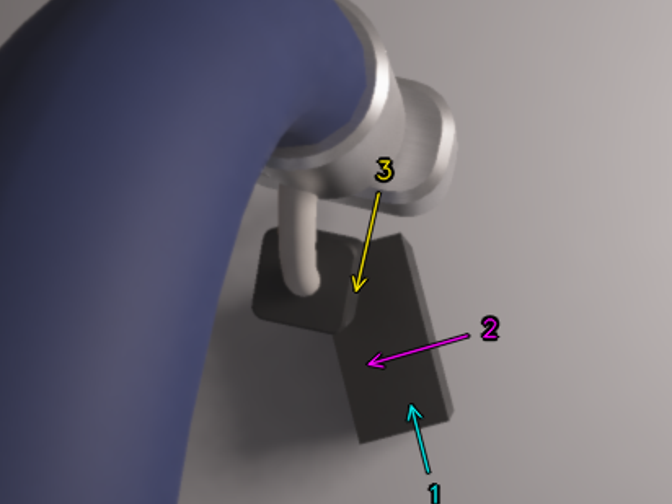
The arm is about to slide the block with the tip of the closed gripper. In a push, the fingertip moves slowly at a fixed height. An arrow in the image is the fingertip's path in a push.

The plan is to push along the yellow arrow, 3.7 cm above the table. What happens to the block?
It slides, and turns counterclockwise by about 10° (seen from above).
